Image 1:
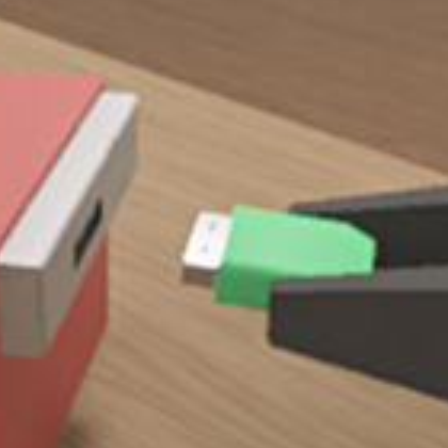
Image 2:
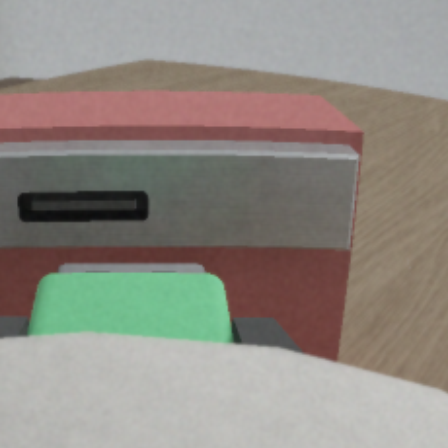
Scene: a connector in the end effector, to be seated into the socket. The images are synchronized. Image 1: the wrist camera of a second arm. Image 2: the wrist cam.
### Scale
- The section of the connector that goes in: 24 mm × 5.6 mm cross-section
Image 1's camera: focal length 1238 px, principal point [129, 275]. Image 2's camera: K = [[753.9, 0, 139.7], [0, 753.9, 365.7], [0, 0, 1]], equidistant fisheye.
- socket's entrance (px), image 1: [88, 233]
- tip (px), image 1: [191, 247]
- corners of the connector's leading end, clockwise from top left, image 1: [201, 210], [198, 233], [180, 286], [183, 261]
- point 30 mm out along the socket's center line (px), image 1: [235, 246]
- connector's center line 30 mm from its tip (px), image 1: [334, 271]
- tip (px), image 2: [131, 278]
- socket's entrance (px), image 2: [82, 206]
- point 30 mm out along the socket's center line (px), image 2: [67, 270]
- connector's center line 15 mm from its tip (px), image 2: [130, 328]
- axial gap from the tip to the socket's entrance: 19.7 mm
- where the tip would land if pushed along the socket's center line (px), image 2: [133, 236]
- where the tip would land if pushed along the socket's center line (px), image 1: [99, 238]
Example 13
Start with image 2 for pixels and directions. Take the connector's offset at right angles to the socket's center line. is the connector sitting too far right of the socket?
yes
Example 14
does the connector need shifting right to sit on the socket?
no
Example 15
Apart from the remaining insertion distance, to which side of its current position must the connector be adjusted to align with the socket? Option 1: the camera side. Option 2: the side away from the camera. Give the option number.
1
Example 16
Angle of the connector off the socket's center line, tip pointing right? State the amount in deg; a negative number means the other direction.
-1.2
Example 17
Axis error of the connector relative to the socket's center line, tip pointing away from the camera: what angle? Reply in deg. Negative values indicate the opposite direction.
-5.3
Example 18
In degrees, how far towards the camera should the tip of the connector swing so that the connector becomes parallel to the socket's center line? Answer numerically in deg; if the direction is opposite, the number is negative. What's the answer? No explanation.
-5.3
